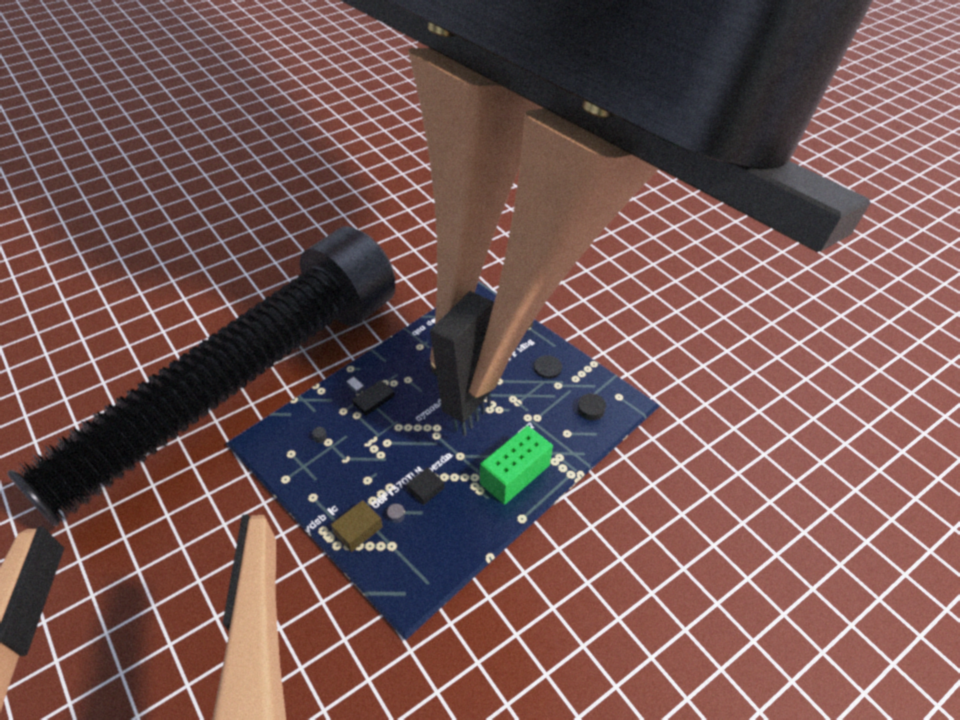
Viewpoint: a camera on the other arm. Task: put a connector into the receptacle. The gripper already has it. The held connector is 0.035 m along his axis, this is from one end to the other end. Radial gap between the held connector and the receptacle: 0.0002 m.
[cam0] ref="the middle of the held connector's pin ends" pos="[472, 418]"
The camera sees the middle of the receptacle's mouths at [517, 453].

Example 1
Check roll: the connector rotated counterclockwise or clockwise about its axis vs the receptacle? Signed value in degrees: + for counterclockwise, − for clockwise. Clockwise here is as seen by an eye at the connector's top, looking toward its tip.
10
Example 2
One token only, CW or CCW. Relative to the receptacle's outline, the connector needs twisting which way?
CW
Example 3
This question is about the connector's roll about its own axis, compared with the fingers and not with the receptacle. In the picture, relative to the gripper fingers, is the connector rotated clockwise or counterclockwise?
It's rotated counterclockwise.
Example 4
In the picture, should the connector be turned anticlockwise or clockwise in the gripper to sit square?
clockwise
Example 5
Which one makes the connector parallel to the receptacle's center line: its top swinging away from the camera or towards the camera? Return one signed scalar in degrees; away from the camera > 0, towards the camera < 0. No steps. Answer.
0
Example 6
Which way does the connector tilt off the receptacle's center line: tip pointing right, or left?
Right
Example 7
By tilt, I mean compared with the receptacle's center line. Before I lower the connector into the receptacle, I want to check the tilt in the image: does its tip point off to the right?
Yes
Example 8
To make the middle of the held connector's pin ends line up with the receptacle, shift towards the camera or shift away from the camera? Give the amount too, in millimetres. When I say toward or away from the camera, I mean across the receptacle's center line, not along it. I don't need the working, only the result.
Towards, 9.2 mm
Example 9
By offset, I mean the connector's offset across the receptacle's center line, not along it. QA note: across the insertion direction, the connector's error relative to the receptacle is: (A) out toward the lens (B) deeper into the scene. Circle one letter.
B
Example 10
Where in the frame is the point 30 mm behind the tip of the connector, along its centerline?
[463, 330]
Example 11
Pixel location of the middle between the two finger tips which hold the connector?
[461, 376]
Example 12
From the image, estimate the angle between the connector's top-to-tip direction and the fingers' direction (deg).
20°
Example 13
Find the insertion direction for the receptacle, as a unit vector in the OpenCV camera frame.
[-0.01, 0.67, 0.74]
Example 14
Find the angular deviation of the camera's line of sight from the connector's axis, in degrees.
38°
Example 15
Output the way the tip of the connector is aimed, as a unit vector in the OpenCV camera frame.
[0.05, 0.67, 0.74]
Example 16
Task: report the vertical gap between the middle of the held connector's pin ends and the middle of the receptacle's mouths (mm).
0.5 mm
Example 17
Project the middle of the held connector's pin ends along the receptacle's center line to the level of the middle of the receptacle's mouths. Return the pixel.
[472, 419]
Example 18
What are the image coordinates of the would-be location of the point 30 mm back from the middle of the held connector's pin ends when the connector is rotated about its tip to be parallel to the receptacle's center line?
[473, 329]
